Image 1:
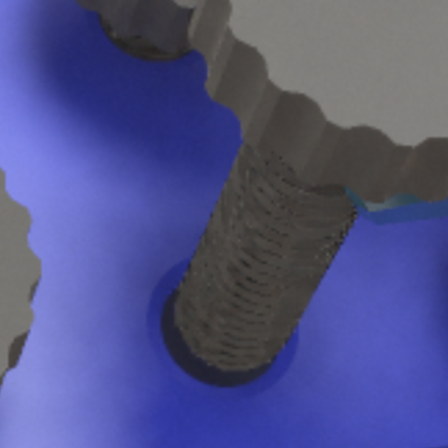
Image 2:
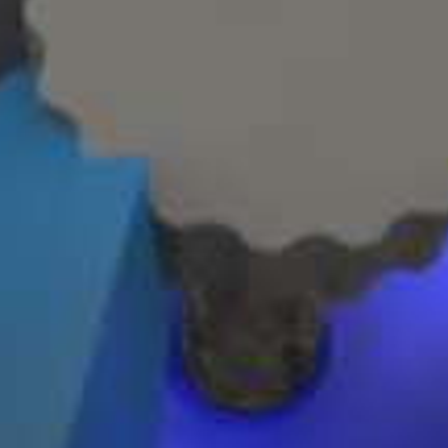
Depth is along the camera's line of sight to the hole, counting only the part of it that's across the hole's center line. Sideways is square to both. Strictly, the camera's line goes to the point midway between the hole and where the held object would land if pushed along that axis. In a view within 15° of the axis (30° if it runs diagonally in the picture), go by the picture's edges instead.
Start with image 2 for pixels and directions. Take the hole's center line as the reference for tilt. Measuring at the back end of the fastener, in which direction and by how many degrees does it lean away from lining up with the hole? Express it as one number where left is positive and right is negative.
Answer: -2.1°

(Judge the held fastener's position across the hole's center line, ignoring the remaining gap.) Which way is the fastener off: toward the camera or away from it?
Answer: Toward the camera, 1 mm.
